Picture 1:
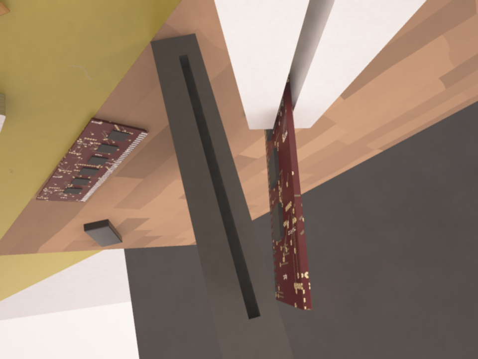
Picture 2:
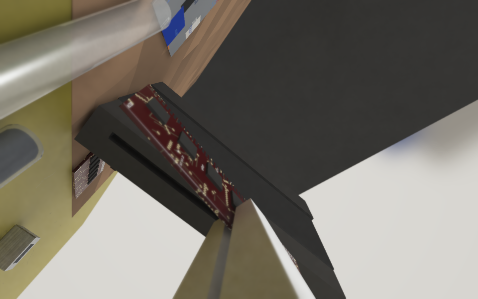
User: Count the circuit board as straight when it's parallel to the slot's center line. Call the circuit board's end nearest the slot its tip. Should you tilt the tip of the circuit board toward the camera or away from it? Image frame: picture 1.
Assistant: toward
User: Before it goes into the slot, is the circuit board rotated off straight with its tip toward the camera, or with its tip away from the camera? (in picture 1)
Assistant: It's rotated with its tip away from the camera.
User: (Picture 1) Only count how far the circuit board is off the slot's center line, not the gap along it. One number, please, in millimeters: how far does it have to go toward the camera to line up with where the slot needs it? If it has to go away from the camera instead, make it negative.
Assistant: +6.1 mm
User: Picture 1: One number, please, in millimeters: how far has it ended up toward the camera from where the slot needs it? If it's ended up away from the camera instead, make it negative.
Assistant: -6.1 mm
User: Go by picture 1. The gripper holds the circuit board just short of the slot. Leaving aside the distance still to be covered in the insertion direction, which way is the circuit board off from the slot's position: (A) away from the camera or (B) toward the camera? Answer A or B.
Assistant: A
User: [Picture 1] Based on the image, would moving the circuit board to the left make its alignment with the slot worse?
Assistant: No
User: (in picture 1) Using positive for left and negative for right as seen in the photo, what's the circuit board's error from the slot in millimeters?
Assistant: -17.3 mm
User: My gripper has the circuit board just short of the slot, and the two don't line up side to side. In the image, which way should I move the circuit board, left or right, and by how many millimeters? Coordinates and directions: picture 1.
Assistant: Left, 17.3 mm
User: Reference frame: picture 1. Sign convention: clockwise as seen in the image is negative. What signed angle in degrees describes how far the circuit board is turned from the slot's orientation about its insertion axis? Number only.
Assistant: -13
